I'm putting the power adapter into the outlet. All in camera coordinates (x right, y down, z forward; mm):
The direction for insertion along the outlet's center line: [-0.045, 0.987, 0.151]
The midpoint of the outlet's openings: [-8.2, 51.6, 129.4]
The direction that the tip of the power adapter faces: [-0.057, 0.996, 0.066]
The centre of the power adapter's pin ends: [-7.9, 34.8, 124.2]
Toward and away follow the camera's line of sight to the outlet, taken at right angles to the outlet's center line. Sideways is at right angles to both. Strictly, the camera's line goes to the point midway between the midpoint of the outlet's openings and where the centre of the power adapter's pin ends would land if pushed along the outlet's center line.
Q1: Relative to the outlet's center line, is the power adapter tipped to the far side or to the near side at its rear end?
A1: Far side

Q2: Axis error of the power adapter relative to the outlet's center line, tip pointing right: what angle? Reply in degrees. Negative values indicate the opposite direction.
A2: -1

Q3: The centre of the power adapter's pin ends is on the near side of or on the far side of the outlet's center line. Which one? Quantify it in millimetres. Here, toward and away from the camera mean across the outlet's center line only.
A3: Near side, 2.6 mm

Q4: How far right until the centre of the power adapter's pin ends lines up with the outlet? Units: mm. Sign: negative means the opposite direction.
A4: +0.6
